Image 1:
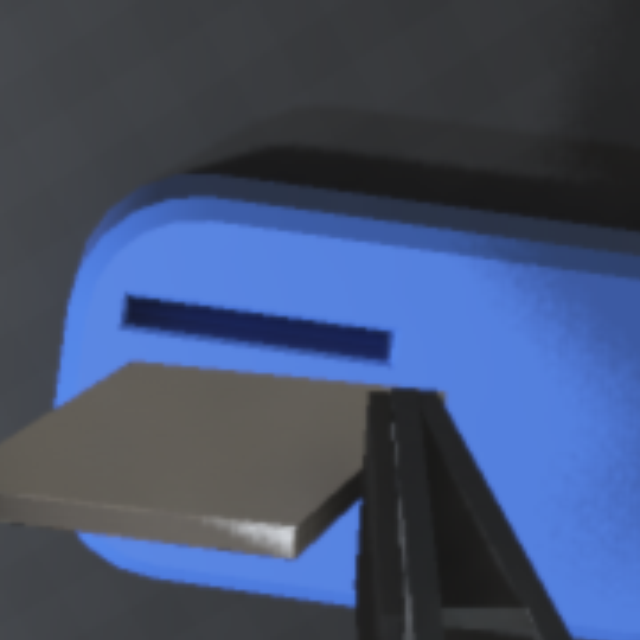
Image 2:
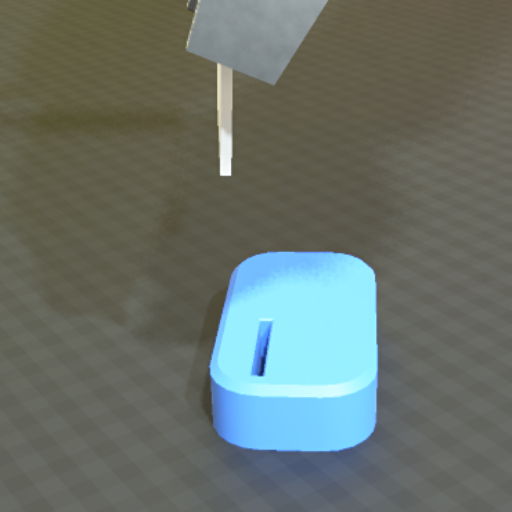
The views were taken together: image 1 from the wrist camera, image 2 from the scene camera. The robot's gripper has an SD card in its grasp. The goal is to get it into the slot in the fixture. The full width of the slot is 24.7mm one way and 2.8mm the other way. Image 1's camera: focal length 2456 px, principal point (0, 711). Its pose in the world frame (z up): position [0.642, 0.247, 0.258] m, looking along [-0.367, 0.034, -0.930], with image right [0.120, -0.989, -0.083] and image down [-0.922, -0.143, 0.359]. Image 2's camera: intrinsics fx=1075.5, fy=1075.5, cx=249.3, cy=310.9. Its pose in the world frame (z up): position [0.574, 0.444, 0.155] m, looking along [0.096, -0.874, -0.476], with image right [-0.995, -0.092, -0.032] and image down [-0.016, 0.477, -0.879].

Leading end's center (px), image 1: (285, 388)
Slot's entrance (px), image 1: (259, 329)
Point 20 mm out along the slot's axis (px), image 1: (262, 380)
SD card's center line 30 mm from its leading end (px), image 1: (122, 511)
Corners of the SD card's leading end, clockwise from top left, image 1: (132, 359), (446, 390), (445, 419), (132, 387)
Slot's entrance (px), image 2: (261, 345)
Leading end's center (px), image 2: (223, 136)
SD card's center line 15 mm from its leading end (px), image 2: (224, 76)
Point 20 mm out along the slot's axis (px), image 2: (259, 265)
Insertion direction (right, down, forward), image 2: [0.03, 0.88, 0.48]
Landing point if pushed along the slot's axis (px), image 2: (233, 345)
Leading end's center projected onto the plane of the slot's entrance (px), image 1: (271, 260)
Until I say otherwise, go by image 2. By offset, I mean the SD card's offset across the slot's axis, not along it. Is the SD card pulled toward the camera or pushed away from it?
pushed
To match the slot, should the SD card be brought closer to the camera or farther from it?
Closer
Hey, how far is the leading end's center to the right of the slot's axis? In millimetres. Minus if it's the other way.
-6
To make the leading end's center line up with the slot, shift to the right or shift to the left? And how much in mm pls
Right, 6 mm
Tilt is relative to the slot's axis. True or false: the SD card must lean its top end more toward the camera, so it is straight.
False
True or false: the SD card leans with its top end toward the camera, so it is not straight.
True
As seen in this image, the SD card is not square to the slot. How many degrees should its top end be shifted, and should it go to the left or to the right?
3 degrees, to the left
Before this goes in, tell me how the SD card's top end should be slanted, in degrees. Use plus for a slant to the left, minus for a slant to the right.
+3°
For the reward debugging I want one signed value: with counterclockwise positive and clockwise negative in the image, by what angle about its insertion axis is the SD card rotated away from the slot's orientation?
8°
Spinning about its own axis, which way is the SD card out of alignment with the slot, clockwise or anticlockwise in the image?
It's out anticlockwise.
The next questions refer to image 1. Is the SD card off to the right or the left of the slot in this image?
The right
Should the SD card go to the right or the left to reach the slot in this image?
The left
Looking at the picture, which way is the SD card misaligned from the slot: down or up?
Up
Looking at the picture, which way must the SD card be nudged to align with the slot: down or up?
Down
